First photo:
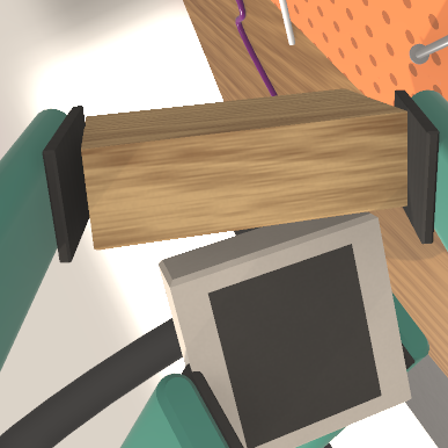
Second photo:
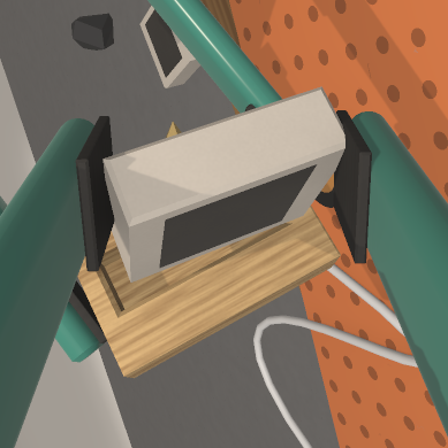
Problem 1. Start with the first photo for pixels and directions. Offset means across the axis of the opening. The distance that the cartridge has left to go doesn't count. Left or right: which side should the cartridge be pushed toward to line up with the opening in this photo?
left

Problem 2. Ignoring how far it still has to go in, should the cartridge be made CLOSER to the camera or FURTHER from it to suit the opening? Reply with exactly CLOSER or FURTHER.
CLOSER

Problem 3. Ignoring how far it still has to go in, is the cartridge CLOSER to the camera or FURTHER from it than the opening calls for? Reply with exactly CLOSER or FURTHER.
FURTHER

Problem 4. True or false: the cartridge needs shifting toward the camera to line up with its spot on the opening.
True

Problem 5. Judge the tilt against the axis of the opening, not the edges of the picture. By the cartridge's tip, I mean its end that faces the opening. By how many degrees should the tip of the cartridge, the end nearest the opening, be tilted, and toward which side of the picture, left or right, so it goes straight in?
8° to the right

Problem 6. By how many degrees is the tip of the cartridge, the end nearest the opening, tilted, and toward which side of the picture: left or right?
8° to the left
